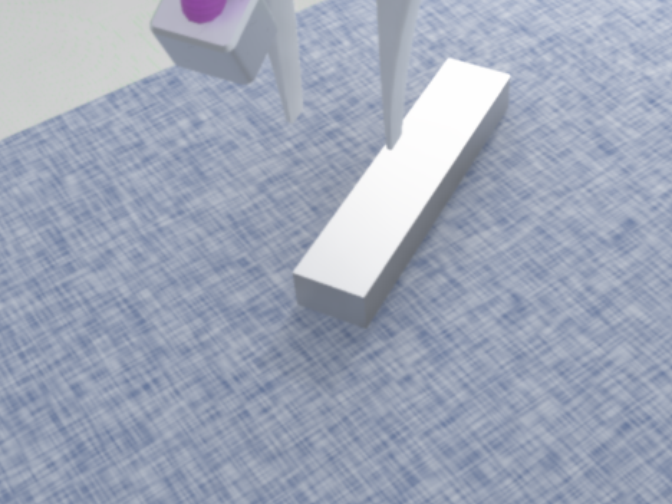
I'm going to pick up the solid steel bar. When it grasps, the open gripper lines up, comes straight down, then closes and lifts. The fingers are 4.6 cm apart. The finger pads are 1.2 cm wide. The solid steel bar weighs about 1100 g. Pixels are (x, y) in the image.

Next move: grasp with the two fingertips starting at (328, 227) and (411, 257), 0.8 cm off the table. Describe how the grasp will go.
It swings in the fingers, since they grip too far from its center of mass.
